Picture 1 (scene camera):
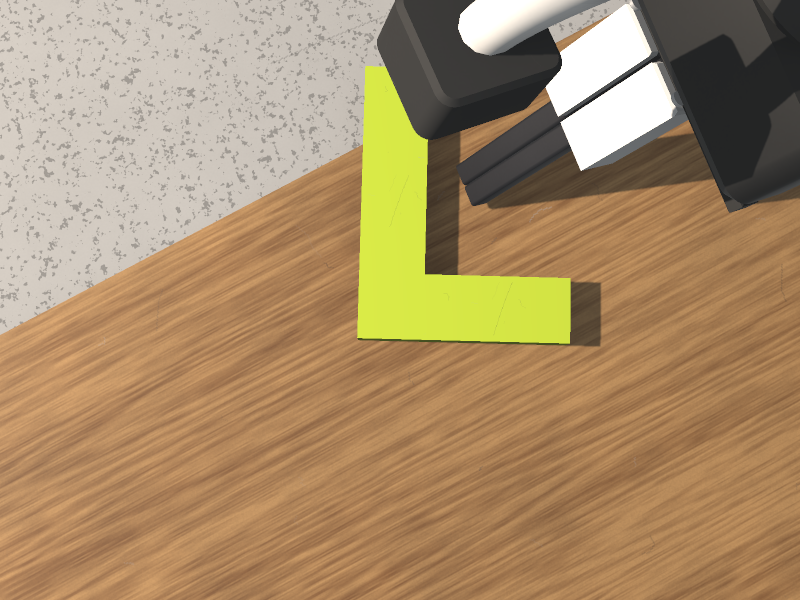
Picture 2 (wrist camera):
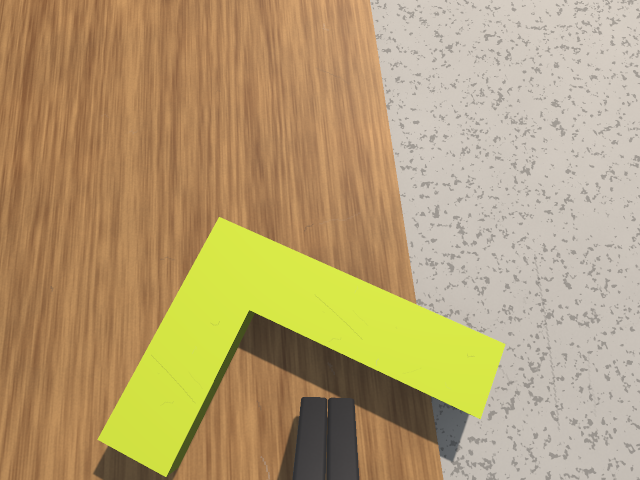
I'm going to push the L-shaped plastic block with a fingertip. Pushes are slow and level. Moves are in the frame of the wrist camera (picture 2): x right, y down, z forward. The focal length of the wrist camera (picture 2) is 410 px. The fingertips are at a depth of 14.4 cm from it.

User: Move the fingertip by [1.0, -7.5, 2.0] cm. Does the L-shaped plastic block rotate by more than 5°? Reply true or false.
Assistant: true

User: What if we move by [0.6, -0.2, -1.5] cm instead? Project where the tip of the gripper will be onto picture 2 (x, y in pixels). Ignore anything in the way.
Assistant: [346, 420]
